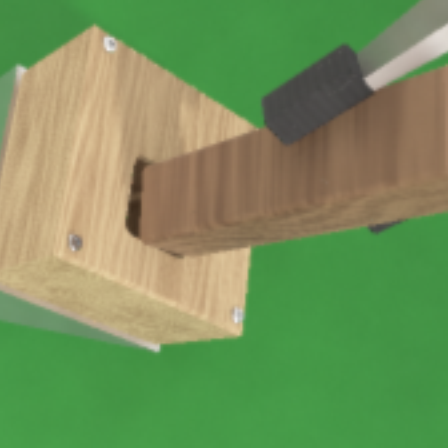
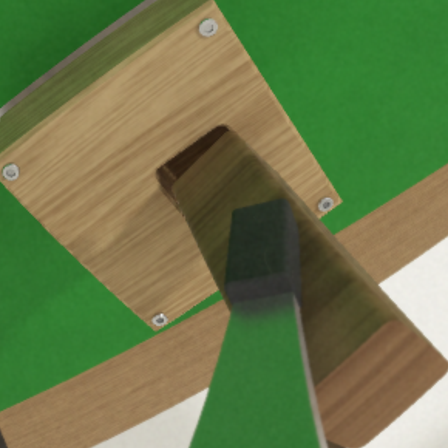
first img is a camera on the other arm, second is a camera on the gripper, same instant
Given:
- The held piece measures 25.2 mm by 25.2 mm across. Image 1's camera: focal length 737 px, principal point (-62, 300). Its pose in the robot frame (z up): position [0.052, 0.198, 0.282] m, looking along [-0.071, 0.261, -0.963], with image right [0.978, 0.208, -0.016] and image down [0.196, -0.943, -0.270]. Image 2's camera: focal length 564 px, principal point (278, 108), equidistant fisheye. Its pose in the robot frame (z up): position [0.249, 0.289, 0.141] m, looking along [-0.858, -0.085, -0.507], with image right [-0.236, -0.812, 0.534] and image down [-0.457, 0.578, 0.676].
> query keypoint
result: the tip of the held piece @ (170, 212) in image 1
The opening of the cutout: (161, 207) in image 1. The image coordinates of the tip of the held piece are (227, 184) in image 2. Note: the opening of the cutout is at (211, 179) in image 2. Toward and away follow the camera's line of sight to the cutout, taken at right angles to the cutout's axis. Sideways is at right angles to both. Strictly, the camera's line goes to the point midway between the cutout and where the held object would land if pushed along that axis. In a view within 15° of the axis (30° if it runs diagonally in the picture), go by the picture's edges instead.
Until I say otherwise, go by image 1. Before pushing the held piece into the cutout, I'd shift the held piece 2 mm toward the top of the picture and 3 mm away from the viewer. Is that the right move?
No. Twist the held piece 9° clockwise, as seen from its back end. Then make that move, and guide it straight in.

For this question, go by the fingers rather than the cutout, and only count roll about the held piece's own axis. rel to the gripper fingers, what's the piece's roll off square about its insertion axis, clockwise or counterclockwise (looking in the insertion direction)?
counterclockwise

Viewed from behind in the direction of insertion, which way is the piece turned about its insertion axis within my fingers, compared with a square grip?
Anticlockwise
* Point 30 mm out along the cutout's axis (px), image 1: (239, 183)
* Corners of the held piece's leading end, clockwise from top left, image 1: (143, 164), (200, 183), (197, 258), (139, 243)
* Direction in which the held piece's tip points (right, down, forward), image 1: [-0.49, 0.09, 0.87]
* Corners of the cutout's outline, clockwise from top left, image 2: (151, 174), (224, 123), (268, 183), (200, 231)
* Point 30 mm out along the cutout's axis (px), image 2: (239, 232)
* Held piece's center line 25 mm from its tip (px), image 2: (256, 225)
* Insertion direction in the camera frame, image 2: [-0.33, -0.34, 0.88]
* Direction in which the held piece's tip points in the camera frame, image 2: [-0.36, -0.31, 0.88]
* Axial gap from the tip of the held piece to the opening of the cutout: 6 mm
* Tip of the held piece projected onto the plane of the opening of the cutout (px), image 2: (223, 175)
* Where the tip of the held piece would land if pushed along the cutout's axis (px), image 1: (157, 216)
